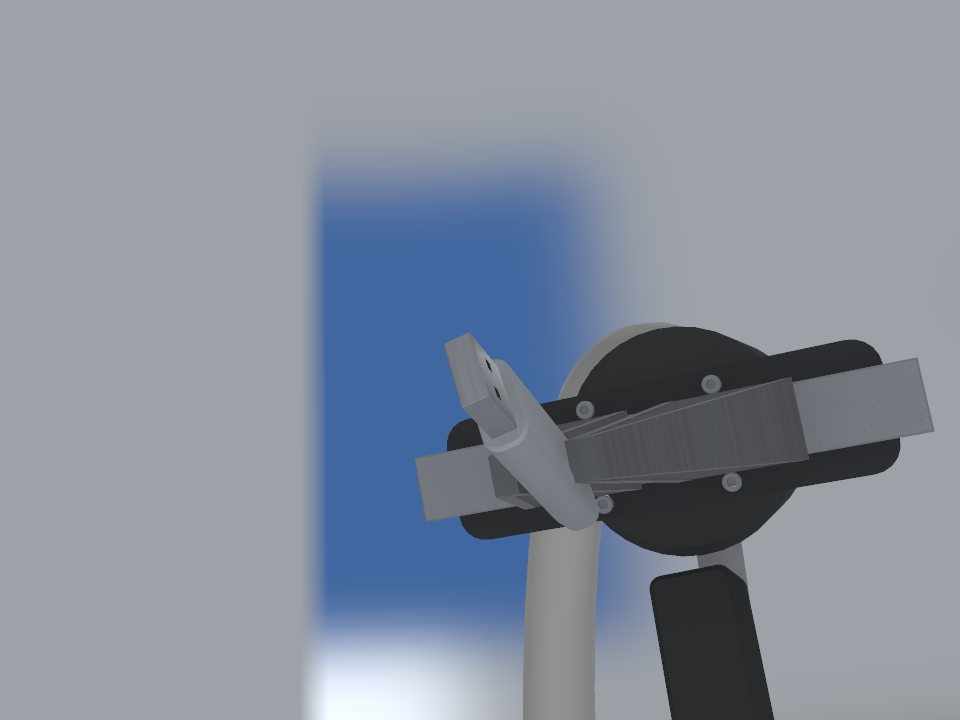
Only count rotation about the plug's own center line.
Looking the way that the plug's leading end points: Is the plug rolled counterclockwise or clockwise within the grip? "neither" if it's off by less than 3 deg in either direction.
Clockwise
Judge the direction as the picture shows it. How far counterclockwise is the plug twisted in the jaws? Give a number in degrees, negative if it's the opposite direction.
+14.3
